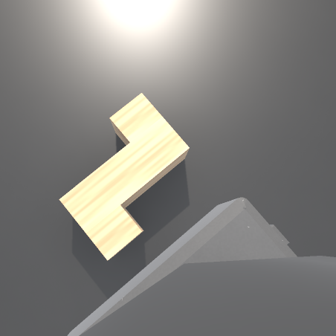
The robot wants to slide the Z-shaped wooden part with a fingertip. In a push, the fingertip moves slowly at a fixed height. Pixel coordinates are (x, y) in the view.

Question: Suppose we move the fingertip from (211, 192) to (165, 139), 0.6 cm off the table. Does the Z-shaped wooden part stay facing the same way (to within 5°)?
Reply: No
